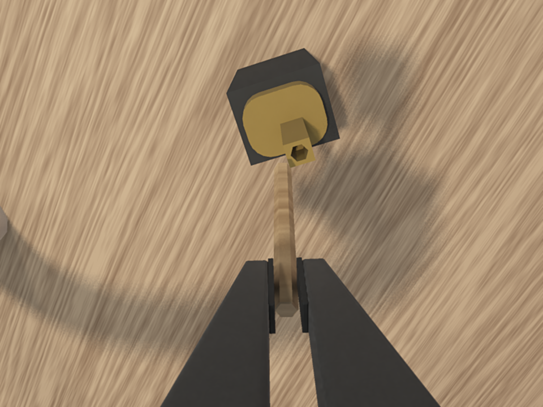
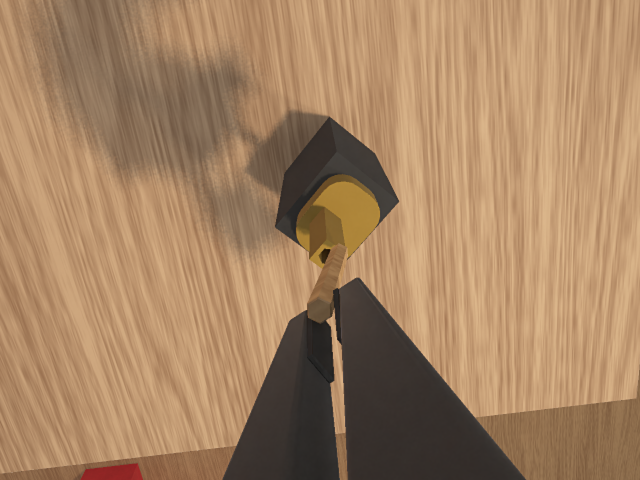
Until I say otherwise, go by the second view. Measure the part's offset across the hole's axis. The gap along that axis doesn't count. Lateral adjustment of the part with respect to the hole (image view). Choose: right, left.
Left

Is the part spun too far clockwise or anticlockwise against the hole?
clockwise

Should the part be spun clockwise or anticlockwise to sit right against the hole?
anticlockwise

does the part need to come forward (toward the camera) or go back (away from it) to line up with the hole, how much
back, 7 mm

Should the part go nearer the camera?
No

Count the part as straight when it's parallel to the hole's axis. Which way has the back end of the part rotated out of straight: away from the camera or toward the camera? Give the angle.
Toward the camera, 13°

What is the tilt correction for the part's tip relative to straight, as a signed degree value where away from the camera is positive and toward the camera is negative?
-13°

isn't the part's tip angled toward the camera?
no

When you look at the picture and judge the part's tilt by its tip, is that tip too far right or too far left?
The tip is too far right.
